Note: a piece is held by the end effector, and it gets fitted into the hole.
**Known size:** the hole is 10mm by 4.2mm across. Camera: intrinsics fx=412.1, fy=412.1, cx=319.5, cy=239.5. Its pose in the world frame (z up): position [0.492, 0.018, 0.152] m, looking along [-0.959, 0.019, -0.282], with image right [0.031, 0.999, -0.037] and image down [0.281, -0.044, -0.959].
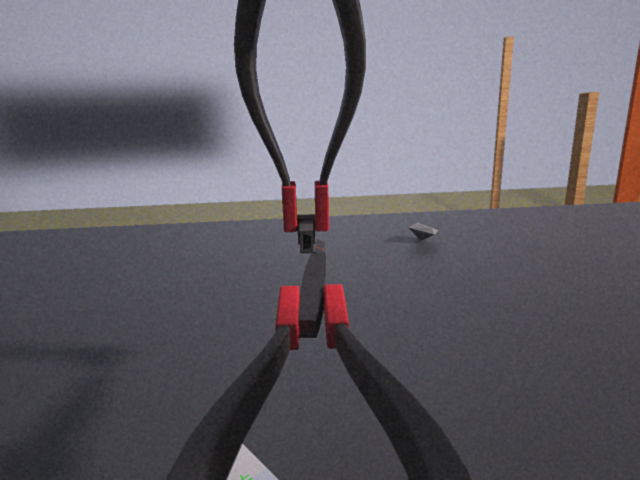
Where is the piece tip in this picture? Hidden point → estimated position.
(320,247)

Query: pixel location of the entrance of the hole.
(306,242)

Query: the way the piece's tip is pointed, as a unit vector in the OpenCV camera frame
[0.06, -0.36, 0.93]

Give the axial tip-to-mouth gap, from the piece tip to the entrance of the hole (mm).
7.4

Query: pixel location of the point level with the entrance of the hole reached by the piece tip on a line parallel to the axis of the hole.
(320,241)

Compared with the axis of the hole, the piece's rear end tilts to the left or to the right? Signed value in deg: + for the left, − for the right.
+5.5

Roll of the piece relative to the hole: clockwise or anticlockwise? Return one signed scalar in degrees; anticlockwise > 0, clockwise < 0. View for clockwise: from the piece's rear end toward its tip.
0.0

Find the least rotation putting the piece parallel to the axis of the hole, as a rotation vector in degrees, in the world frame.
[1, 1, 5]

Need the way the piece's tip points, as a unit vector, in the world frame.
[-0.99, 0.10, 0.08]

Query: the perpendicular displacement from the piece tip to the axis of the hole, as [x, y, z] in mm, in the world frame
[0.0, -7.4, 0.1]

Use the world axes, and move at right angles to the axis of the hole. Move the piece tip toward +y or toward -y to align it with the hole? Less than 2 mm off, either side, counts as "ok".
-y

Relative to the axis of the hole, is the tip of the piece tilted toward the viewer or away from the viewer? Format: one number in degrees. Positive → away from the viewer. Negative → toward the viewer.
+0.8
